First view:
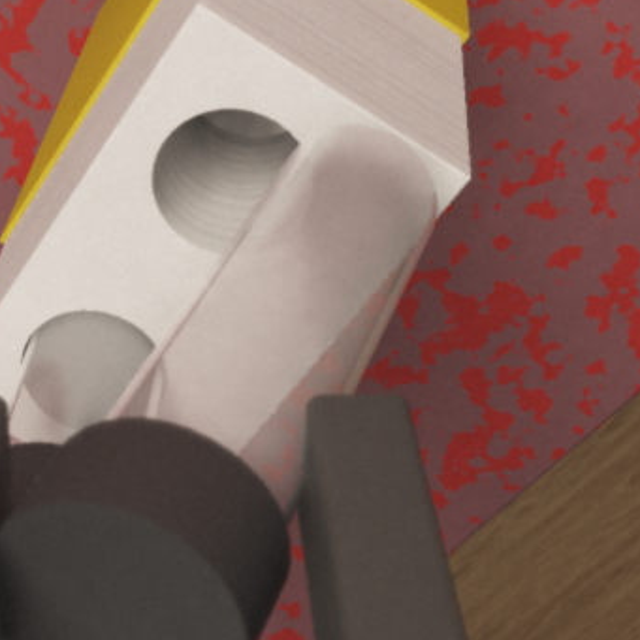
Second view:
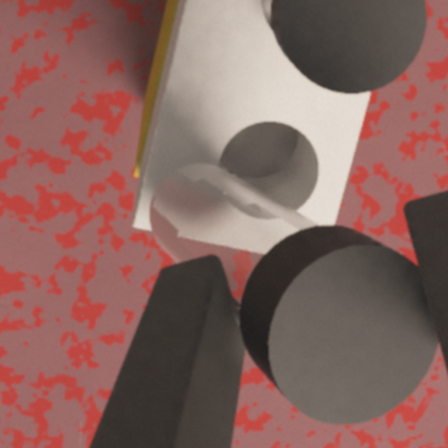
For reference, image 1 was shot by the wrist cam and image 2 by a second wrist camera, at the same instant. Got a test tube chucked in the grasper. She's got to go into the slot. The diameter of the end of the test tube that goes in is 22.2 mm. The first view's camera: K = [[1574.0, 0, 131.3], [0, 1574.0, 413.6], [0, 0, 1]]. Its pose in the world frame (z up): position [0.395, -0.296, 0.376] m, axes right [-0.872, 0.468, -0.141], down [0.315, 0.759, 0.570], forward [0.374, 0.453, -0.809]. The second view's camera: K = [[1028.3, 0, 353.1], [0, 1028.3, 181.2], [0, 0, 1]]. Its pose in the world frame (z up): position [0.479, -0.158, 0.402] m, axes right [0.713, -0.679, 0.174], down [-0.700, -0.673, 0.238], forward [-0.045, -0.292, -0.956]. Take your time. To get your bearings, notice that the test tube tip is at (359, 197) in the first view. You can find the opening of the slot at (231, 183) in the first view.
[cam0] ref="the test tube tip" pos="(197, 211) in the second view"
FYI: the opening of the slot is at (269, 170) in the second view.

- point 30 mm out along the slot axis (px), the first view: (210, 290)
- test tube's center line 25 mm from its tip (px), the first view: (308, 282)
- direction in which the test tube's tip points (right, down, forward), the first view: [0.36, -0.53, 0.76]
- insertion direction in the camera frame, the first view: [0.14, -0.57, 0.81]
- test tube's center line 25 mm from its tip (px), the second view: (228, 235)
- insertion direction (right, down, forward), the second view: [-0.17, -0.24, 0.96]
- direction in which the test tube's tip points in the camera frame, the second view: [-0.39, -0.17, 0.91]
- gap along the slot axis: 0.63 cm
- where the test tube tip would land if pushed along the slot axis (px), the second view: (196, 204)
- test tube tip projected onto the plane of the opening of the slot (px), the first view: (360, 176)
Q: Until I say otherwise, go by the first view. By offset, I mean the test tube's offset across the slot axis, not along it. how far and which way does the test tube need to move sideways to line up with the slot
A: 17.9 mm left
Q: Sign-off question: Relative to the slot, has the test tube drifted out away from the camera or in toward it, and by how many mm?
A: In toward the camera, 3.5 mm
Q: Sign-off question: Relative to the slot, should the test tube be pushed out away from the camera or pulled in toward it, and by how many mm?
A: Out away from the camera, 3.5 mm
